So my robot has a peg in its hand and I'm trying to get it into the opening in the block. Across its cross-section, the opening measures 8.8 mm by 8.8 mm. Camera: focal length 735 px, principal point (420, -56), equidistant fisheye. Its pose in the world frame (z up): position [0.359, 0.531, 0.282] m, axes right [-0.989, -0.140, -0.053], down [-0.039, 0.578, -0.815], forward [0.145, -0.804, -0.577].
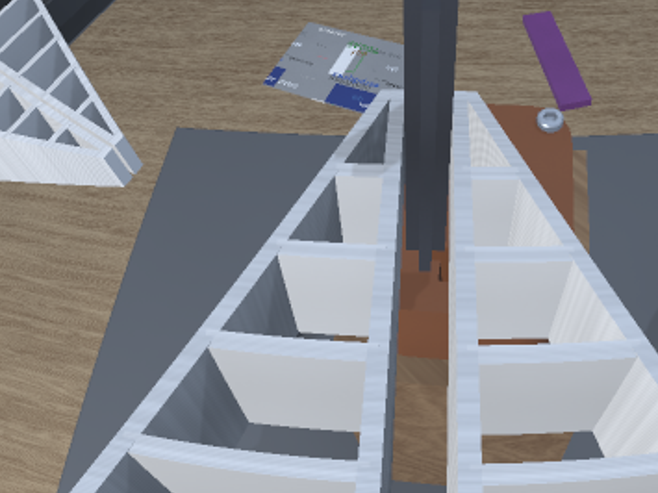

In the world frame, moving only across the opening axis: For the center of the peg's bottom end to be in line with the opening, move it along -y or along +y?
-y
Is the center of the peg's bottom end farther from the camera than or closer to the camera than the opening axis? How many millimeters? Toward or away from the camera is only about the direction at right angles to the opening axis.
2.1 mm closer
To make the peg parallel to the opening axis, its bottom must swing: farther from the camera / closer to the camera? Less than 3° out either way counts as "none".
none
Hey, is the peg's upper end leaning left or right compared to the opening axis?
right
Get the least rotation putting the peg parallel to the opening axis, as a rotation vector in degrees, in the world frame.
[-2, 3, 0]
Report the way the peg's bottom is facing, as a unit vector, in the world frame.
[0.06, 0.04, -1.00]
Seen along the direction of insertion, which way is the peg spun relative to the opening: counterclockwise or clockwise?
It's spun counterclockwise.
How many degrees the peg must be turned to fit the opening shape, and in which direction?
6° clockwise
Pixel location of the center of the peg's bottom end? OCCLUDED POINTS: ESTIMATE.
(425, 255)
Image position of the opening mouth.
(447, 264)
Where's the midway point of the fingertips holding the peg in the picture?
(428, 119)
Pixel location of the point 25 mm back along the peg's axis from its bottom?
(426, 183)
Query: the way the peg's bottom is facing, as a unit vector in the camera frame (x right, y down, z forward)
[-0.01, 0.83, 0.56]
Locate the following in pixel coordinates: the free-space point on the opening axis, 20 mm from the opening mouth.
(445, 214)
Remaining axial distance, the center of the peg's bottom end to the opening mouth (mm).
8.1 mm
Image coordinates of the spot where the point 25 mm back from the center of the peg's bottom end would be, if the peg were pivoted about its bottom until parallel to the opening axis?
(418, 186)
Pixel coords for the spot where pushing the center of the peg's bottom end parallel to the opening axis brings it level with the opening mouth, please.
(427, 273)
